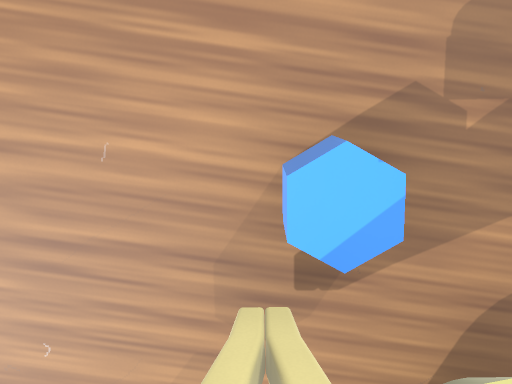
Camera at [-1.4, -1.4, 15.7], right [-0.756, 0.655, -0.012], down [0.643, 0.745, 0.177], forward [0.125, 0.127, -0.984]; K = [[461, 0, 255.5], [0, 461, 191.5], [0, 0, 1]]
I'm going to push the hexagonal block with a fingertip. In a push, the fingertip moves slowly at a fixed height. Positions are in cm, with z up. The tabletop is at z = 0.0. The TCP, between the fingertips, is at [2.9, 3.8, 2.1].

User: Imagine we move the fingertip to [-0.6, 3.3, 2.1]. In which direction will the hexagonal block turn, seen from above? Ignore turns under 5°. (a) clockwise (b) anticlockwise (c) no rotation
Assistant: b

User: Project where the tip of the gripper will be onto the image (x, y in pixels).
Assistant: [341, 243]
